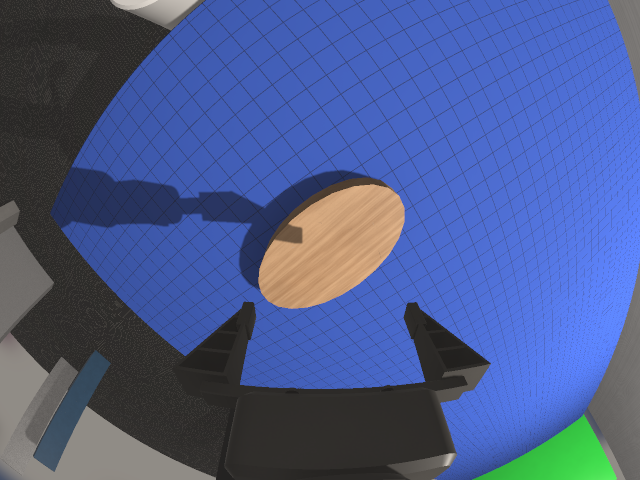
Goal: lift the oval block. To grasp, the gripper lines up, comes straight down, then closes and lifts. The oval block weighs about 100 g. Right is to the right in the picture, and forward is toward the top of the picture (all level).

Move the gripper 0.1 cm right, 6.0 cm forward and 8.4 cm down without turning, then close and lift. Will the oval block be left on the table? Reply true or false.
true

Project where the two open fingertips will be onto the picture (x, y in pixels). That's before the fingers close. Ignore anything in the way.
(271, 166) and (383, 169)

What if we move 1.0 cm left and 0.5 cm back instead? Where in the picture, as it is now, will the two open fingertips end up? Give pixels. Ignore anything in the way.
(238, 315) and (385, 317)

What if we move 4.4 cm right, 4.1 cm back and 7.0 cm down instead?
(330, 292) and (423, 290)
